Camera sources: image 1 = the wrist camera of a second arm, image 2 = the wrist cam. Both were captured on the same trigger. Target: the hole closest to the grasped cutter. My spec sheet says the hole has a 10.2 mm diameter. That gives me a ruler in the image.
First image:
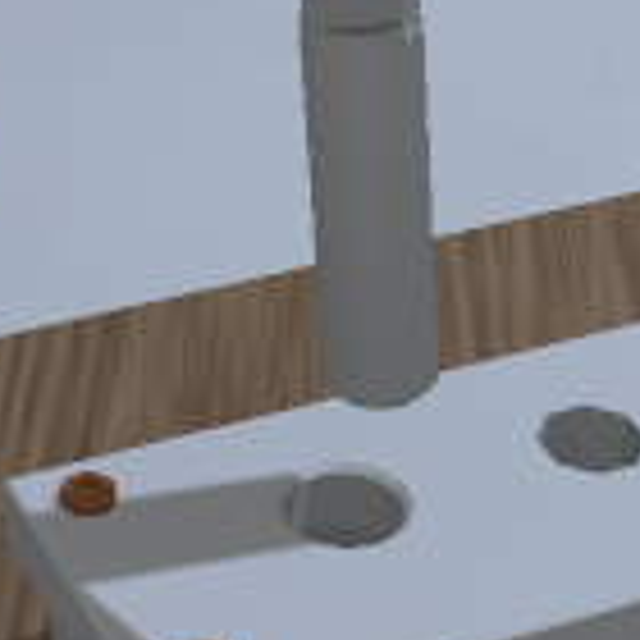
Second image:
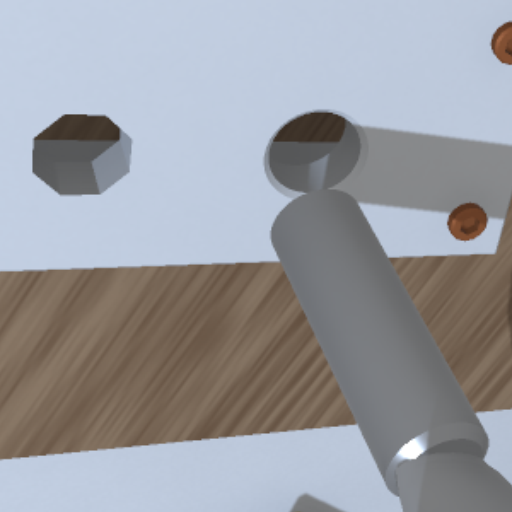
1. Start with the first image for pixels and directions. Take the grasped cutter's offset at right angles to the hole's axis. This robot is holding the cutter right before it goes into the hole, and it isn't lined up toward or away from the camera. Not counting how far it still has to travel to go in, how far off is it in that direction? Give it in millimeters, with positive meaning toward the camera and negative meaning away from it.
-2 mm
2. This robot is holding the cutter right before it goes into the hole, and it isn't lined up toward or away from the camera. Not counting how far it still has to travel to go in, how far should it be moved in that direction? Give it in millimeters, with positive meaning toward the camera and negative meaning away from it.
+2 mm
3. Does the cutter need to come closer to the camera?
Yes.
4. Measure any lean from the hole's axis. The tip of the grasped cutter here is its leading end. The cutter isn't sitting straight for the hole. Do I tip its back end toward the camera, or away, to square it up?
Toward
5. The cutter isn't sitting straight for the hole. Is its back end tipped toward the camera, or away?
Away
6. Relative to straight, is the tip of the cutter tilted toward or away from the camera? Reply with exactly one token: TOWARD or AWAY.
TOWARD
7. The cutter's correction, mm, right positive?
-2 mm
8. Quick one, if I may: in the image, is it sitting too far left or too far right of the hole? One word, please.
right
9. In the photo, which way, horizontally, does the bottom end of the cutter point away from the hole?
Right
